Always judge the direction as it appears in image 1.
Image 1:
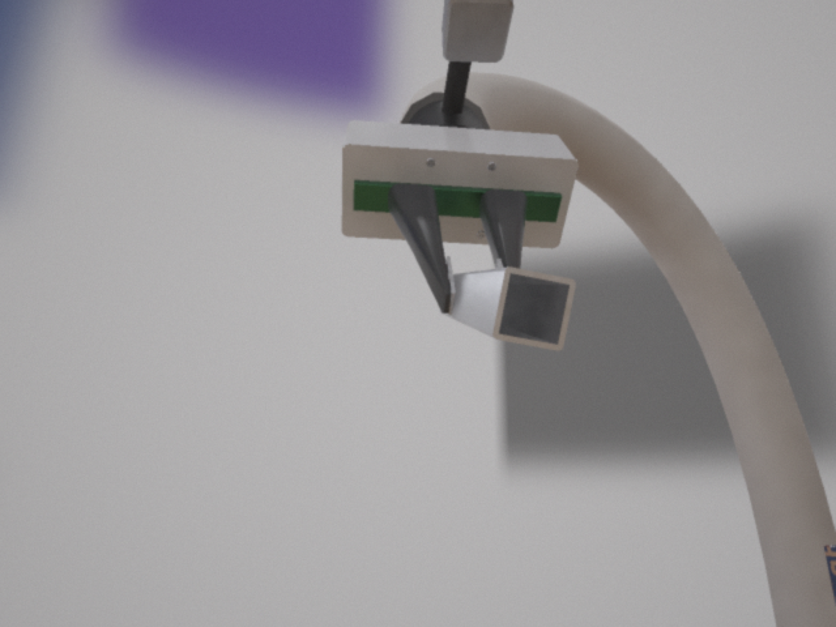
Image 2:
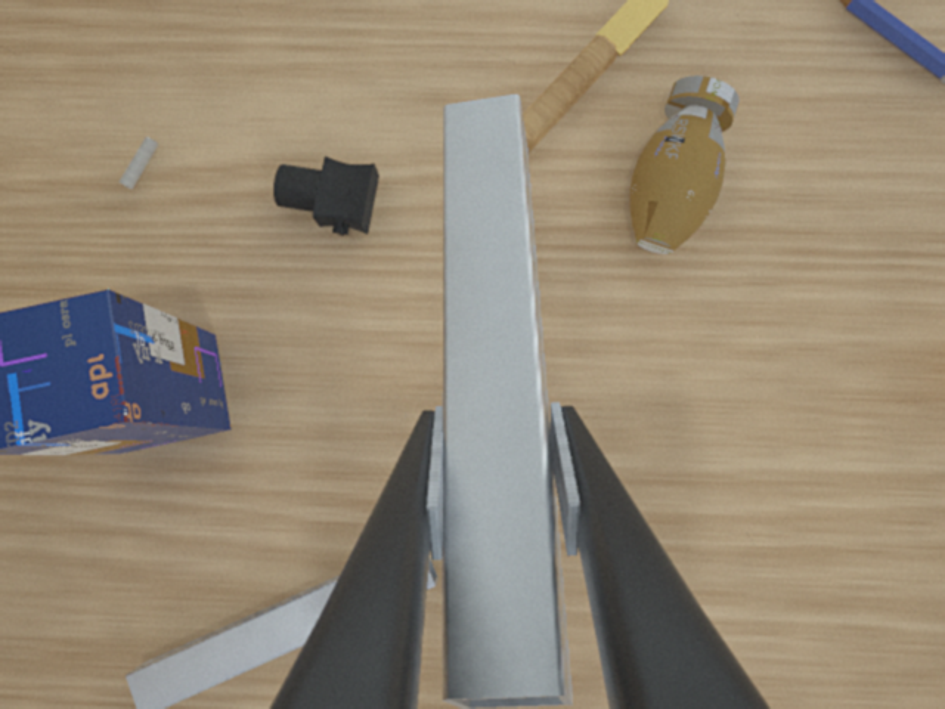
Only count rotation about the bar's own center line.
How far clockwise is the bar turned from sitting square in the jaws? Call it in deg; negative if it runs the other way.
+8
